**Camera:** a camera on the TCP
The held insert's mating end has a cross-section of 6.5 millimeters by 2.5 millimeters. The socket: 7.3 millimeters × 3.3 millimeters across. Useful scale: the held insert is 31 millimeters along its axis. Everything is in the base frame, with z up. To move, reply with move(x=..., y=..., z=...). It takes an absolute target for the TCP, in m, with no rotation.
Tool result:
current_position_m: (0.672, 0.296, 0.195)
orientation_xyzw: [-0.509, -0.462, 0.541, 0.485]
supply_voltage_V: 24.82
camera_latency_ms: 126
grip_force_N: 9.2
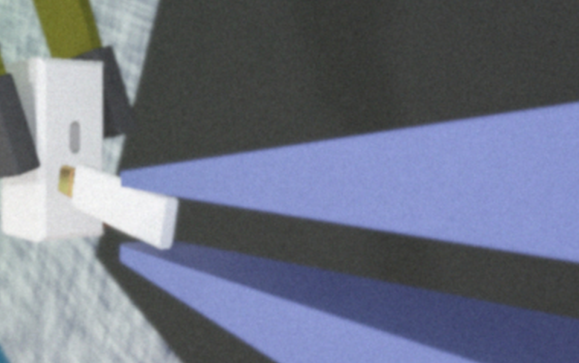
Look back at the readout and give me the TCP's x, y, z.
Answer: (0.672, 0.296, 0.195)

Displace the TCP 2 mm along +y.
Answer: move(x=0.672, y=0.298, z=0.195)
